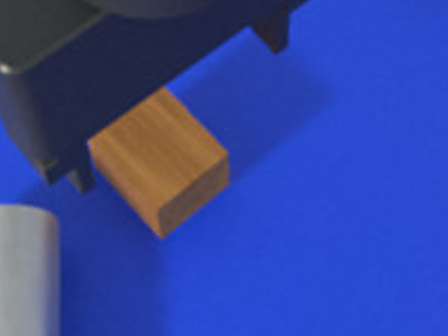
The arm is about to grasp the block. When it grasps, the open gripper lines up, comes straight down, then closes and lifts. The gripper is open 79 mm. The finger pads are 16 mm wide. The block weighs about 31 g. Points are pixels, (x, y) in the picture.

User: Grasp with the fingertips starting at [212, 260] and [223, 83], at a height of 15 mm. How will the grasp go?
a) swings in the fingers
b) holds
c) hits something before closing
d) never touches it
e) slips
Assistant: e
